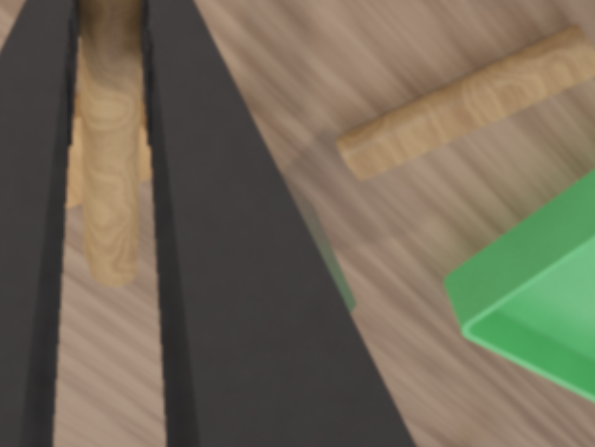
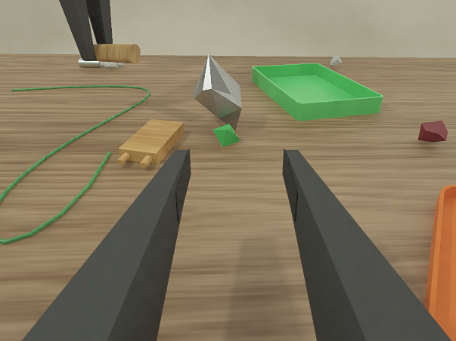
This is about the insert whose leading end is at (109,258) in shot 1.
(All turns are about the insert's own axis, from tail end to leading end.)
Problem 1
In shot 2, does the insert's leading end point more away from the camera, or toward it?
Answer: toward

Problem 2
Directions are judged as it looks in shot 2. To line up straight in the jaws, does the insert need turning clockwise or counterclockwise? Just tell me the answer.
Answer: counterclockwise

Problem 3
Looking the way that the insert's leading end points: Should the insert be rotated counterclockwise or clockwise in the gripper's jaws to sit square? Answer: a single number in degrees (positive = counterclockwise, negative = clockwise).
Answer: -15

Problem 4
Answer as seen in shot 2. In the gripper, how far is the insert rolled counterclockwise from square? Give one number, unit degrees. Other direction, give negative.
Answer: -15
